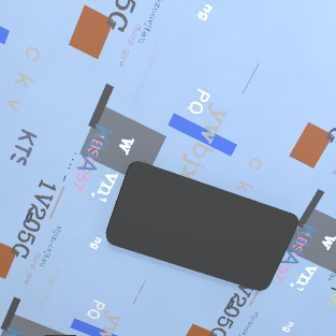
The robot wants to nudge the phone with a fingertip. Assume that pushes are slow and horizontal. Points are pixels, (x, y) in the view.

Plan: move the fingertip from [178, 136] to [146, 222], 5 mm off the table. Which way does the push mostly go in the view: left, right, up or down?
down

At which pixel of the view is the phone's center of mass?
[200, 228]

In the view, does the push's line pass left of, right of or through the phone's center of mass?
Left of it

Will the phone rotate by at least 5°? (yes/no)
yes
